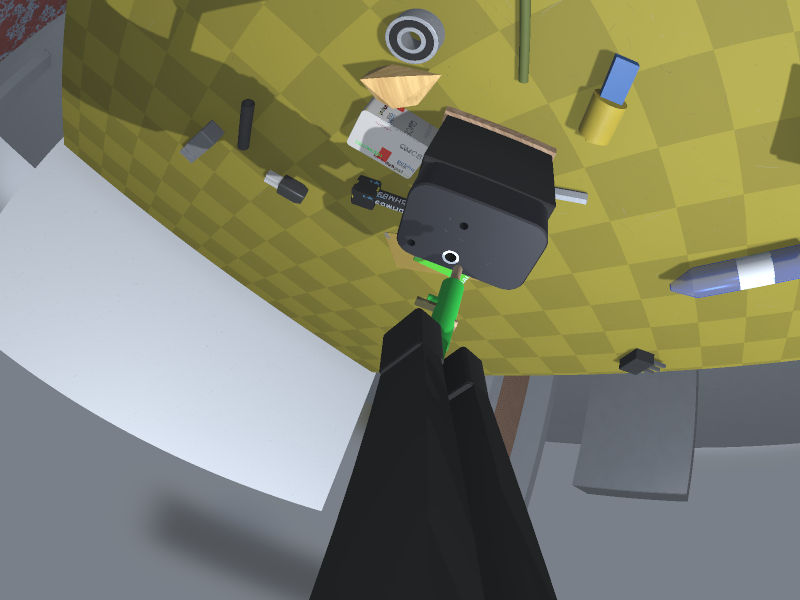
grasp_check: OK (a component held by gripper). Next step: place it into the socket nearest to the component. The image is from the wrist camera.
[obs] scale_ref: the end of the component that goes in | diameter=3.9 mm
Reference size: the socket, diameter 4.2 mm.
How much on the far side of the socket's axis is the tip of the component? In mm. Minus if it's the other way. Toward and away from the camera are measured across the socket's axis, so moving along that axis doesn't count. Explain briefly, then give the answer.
Tip at (458, 267), socket at (463, 226)
Gap along the axis ≈ 25.8 mm
Pushed straight in, it lands at (468, 230)
Its miss has a component of 2.9 px farther from the camera
Scale that way ≈ 1.76 px/mm
Offset = 2.9 / 1.76 = 1.6 mm
Answer: 1.6
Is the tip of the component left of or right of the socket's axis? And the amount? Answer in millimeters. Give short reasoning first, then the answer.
Tip at (458, 267), socket at (463, 226)
Gap along the axis ≈ 25.8 mm
Pushed straight in, it lands at (468, 230)
Its miss has a component of 5.5 px right
Scale that way ≈ 2.21 px/mm
Offset = 5.5 / 2.21 = 2.5 mm
Answer: 2.5 mm right
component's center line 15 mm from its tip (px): (450, 292)
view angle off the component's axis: 42°
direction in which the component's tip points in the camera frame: [0.29, -0.71, 0.64]
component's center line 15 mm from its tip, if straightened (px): (450, 292)
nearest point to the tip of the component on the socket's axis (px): (453, 262)
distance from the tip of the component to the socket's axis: 3.0 mm
